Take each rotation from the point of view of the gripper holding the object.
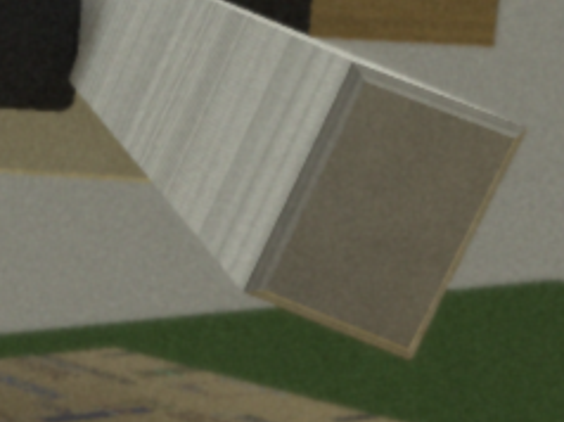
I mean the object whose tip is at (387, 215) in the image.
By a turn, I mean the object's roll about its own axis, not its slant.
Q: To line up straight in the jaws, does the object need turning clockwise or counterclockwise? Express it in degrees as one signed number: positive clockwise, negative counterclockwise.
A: 19
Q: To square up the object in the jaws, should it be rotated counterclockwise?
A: no
